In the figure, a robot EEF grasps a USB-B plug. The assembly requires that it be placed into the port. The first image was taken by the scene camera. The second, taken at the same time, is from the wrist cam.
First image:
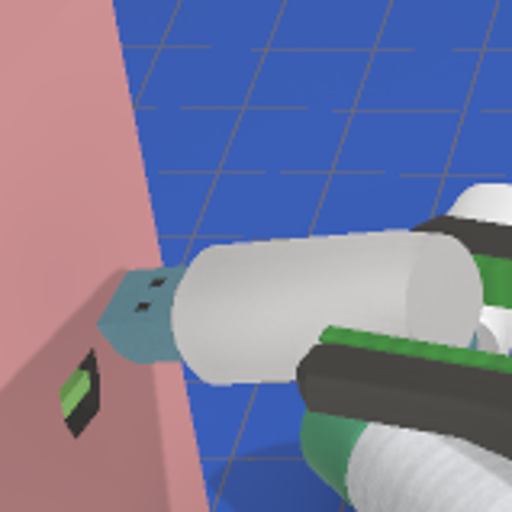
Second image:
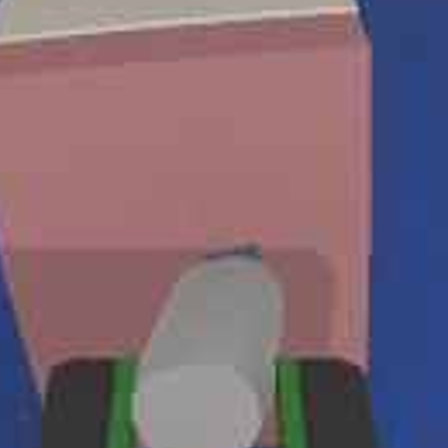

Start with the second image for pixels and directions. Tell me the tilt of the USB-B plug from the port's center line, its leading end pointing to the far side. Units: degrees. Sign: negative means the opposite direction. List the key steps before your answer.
Leading end at [236, 272]
30 mm back along its center line: [210, 362]
If it were straight, that would be at [243, 426]
The difference has a component of 55.1 px to the near side
At about 6.01 px/mm, that's 55.1 / 6.01 = 9.2 mm
Its tail end leans asin(9.2 / 30) = 18° that way, so its leading end points to the far side
Final answer: 18

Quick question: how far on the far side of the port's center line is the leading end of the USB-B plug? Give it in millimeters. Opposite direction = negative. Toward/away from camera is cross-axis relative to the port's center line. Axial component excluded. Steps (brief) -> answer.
The second image: leading end at [236, 272], port at [237, 299]
The first image: leading end at [128, 321], port at [82, 396]
Let g be the gap along the axis, d the offset away from the second image's camera, and s the offset to the right in the second image
s ≈ -0.1 mm
In the second image it looks -3.9 mm out along the axis: 0.63 g + 0.77 d = -3.9
In the first image it looks 3.5 mm out along the axis: 0.89 g + 0.29 d + 0.36 s = 3.5
Solving: g = 7.7 mm, d = -11.3 mm
Final answer: -11.3

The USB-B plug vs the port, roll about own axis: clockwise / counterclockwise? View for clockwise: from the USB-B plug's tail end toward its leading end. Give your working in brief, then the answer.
Across its leading end, its midline runs from [209, 278] to [262, 266]
Matched to the port, that would run from [208, 273] to [263, 271]
So it's rolled about 12° counterclockwise
Final answer: counterclockwise
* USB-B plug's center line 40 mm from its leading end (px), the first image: [425, 300]
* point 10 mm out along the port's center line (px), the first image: [163, 411]
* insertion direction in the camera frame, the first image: [-0.93, -0.19, 0.32]
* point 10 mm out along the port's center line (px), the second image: [239, 341]
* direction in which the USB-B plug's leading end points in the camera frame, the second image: [0.13, -0.23, 0.97]
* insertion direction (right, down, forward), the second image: [0.00, -0.51, 0.86]
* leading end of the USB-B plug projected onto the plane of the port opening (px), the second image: [234, 242]
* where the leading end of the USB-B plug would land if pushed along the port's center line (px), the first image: [65, 310]

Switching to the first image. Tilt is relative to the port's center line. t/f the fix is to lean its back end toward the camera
false

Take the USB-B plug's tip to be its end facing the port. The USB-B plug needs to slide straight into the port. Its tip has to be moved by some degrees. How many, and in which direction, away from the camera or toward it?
16 degrees, toward the camera.
